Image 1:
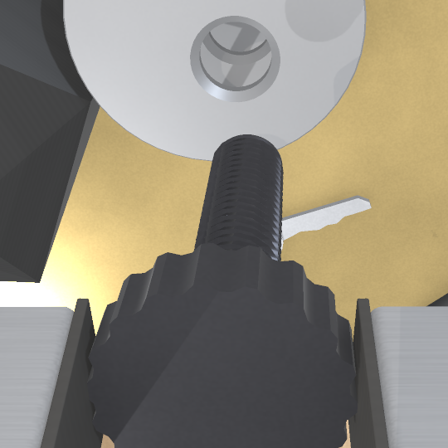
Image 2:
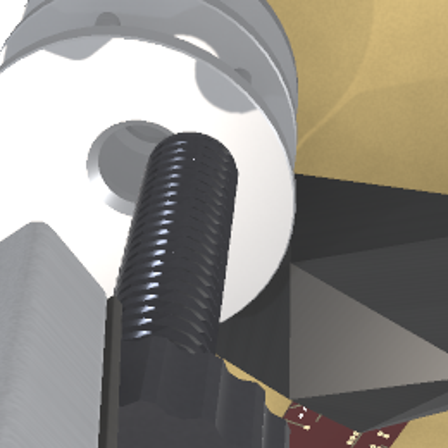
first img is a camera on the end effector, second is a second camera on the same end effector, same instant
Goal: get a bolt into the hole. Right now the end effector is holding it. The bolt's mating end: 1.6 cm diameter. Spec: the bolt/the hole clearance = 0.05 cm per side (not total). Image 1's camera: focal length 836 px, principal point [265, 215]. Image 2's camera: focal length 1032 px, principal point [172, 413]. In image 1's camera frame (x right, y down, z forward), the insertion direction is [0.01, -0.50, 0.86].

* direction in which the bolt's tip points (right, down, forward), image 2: [0.11, -0.69, 0.71]
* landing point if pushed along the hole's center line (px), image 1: [250, 125]
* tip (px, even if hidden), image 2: [192, 171]
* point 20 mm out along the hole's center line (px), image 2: [126, 225]

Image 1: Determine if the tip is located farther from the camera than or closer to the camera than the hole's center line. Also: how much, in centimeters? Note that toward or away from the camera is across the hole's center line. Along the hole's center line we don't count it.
1.62 cm farther

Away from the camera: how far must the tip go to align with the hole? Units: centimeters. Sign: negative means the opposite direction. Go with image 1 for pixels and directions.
-1.62
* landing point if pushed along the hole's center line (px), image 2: [202, 114]
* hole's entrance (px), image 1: [235, 60]

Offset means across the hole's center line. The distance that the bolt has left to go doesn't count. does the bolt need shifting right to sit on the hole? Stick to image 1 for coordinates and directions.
no

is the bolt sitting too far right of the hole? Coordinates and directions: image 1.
yes
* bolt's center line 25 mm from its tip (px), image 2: [175, 257]
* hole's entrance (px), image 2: [140, 170]

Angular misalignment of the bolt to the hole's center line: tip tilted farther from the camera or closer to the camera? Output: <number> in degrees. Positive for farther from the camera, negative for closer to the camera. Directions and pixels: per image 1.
2

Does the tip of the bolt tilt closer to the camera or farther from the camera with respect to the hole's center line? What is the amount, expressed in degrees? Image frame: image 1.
2 deg farther
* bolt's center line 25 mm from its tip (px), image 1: [241, 220]
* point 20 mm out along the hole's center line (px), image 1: [231, 92]
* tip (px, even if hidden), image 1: [247, 165]
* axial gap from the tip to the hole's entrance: 2.13 cm

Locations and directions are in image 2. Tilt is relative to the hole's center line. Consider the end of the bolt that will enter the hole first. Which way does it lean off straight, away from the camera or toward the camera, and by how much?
Toward the camera, 2°

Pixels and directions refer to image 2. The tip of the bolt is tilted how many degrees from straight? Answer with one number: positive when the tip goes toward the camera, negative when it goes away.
+2°
